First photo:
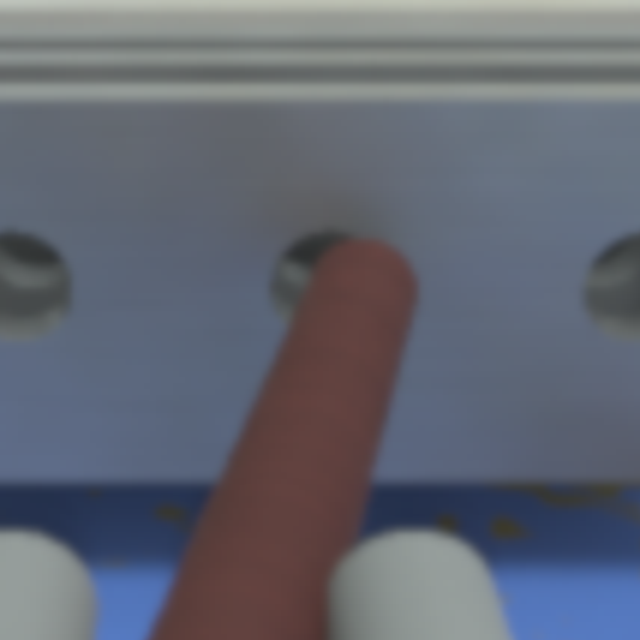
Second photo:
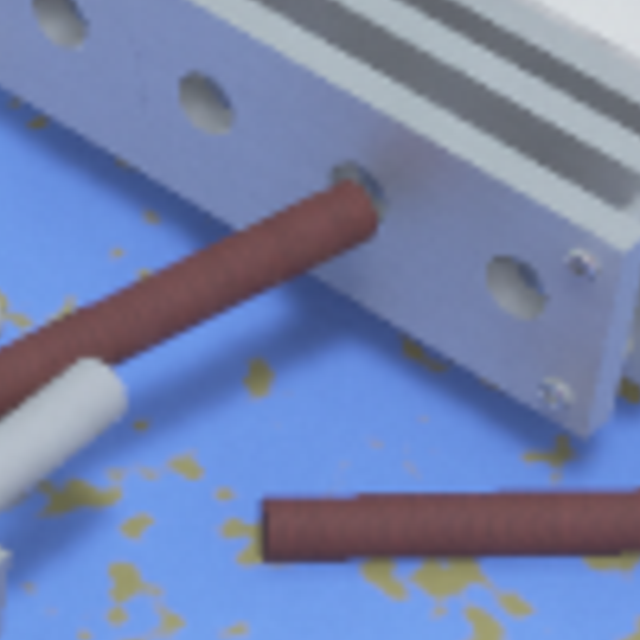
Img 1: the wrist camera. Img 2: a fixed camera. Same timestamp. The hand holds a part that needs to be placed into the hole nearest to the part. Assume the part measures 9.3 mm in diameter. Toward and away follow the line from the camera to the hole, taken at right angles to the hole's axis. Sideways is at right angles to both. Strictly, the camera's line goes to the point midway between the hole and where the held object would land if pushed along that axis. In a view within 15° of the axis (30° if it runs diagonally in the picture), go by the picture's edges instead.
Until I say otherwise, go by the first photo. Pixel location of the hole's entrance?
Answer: (328, 287)
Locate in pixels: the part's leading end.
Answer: (363, 291)
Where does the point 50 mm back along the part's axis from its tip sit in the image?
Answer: (262, 579)
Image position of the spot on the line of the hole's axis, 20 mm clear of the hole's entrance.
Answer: (345, 375)
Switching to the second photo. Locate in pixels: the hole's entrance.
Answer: (357, 193)
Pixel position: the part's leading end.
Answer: (355, 210)
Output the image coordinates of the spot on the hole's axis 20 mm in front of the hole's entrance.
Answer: (269, 262)
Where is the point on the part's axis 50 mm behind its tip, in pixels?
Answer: (74, 348)
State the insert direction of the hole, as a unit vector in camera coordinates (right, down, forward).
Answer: [0.68, -0.52, 0.52]
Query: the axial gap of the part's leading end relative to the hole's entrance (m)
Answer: 0.0042 m
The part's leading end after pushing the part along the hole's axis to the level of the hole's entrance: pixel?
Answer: (374, 196)
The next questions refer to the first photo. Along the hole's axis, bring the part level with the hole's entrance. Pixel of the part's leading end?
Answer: (359, 275)
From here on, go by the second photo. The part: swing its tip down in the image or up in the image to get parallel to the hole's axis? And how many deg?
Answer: up, 10 degrees
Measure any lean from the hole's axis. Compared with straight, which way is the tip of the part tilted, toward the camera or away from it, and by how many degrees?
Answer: Toward the camera, 6°
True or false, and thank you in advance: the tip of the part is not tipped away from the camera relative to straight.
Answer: True
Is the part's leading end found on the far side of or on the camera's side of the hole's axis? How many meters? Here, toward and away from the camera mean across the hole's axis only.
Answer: camera's side, 0.0024 m
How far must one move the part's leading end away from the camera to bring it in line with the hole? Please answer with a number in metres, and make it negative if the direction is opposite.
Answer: 0.0024
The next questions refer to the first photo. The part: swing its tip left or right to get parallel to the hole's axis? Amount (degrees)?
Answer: left, 11 degrees
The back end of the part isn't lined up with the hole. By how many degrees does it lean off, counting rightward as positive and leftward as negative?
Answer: -11°
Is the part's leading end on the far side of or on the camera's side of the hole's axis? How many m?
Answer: camera's side, 0.0004 m
